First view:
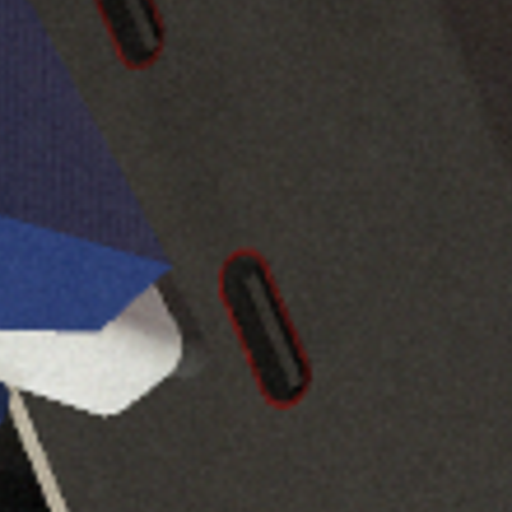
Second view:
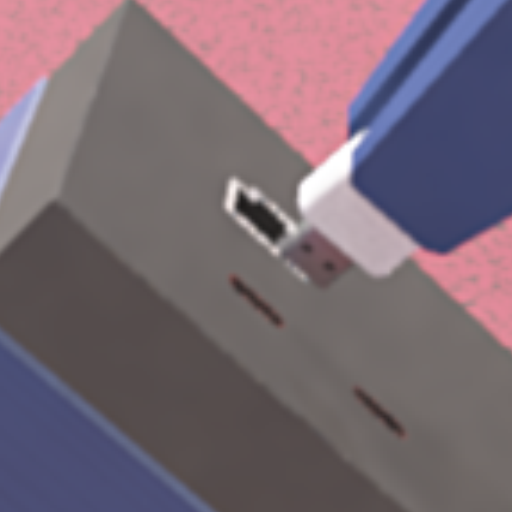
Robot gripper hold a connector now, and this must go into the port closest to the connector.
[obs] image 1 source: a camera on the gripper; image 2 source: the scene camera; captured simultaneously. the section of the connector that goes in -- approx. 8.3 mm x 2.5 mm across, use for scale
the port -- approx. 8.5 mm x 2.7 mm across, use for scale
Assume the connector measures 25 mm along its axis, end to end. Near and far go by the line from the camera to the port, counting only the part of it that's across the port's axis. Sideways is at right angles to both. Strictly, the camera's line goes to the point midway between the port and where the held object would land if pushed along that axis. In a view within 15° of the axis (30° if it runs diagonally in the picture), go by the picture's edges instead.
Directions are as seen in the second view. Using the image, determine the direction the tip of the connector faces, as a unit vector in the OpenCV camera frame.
[-0.68, 0.50, 0.54]
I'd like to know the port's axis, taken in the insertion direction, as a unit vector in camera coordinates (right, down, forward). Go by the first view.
[0.52, 0.00, 0.85]
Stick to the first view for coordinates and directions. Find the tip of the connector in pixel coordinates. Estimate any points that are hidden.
(164, 308)
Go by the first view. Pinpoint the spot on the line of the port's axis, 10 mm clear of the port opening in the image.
(145, 302)
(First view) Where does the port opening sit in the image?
(264, 328)
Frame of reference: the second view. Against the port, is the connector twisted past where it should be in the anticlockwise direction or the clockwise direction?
anticlockwise
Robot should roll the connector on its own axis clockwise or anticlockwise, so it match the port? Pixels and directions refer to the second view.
clockwise
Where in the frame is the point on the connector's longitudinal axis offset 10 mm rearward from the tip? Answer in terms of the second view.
(358, 218)
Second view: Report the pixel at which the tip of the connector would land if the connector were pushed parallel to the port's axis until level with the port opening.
(262, 302)
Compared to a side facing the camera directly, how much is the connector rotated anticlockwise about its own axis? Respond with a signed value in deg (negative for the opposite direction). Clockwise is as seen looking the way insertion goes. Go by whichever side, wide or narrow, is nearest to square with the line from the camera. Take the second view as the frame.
23
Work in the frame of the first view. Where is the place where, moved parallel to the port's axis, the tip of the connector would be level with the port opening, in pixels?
(242, 325)
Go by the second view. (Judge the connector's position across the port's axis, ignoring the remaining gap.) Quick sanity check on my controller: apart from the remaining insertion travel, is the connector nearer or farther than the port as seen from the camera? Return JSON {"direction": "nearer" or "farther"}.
{"direction": "farther"}
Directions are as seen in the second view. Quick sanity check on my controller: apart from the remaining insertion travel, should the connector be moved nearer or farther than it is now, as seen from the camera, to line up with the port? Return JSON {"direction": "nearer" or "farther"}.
{"direction": "nearer"}
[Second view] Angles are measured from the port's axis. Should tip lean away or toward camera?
toward
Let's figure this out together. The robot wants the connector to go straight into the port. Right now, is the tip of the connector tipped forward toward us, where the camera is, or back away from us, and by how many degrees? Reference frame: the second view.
Back away from us, 7 degrees.
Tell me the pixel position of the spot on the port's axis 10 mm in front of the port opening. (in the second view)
(314, 248)
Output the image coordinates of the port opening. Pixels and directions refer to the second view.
(256, 301)
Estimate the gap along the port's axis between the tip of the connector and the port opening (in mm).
7
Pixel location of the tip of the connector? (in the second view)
(300, 267)
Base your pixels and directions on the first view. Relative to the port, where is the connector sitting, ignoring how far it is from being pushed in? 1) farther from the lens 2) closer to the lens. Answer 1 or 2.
1
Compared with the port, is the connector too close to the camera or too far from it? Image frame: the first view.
Too far
